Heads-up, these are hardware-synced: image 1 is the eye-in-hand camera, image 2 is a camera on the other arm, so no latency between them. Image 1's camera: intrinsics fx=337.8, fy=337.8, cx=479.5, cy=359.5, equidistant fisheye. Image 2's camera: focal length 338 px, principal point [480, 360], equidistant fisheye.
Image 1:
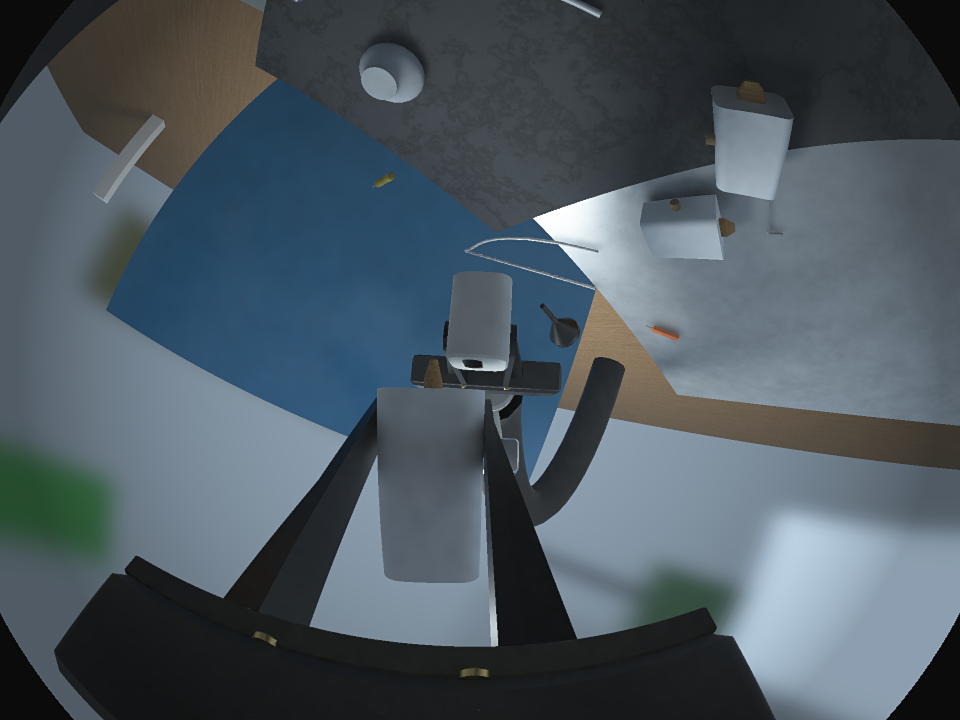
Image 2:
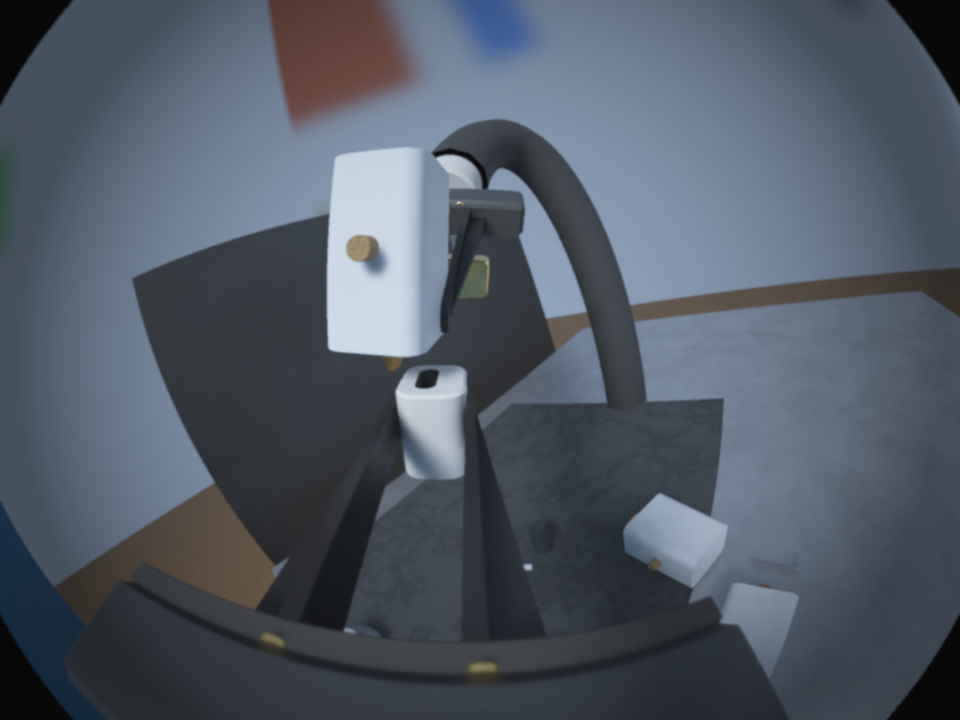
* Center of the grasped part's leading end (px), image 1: [434, 361]
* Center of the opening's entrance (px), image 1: [473, 364]
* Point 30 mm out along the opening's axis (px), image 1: [468, 429]
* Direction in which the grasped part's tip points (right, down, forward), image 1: [0.00, -0.98, 0.19]
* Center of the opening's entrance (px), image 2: [427, 378]
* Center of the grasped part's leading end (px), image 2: [394, 367]
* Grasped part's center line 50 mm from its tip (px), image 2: [393, 253]
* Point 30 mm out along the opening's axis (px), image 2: [423, 306]
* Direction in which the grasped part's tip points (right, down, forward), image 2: [-0.05, 0.95, 0.31]
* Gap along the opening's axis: 1.6 mm
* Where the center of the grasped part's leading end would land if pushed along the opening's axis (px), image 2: [394, 370]
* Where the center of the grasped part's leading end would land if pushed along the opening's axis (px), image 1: [434, 358]
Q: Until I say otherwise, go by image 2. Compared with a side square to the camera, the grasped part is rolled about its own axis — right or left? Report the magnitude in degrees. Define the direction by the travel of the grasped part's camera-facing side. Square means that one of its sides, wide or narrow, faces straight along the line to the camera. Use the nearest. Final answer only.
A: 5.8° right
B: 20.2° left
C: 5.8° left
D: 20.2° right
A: B
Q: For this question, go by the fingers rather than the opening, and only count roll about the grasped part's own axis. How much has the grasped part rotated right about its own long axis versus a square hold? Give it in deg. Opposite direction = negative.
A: -3.8
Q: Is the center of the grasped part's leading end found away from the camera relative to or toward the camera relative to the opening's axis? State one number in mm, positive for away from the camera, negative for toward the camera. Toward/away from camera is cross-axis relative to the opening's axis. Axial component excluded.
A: 13.1
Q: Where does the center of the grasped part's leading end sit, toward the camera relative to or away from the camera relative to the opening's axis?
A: Away
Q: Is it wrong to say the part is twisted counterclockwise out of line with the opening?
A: Yes
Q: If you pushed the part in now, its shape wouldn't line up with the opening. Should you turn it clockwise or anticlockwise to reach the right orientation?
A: Turn it anticlockwise.
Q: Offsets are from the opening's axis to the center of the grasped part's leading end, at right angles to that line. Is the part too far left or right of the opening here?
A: left
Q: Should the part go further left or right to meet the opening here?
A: right
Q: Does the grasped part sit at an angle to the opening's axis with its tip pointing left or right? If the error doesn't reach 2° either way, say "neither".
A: Left
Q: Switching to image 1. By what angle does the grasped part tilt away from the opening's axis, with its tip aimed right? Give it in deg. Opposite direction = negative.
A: -3.5
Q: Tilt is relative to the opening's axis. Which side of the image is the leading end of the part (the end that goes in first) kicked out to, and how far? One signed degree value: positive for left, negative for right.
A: 3.5°
